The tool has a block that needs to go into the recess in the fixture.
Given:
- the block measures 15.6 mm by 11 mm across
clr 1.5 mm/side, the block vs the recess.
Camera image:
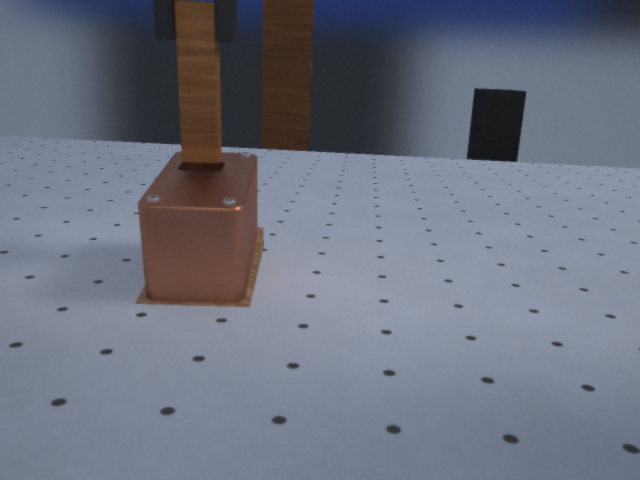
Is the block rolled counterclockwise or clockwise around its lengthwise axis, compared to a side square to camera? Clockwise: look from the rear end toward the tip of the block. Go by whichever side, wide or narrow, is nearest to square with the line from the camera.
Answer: Clockwise
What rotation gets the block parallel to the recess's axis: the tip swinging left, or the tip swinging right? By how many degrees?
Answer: 0°
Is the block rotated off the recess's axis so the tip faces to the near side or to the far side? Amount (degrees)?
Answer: 0°
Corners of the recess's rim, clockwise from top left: (183, 160), (225, 162), (221, 171), (176, 170)
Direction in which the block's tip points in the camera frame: [-0.05, 0.91, 0.41]
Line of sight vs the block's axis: 73°
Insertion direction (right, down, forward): [-0.04, 0.91, 0.41]
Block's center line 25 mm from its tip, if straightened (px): (199, 100)
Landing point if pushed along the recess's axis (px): (202, 165)
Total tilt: 0°
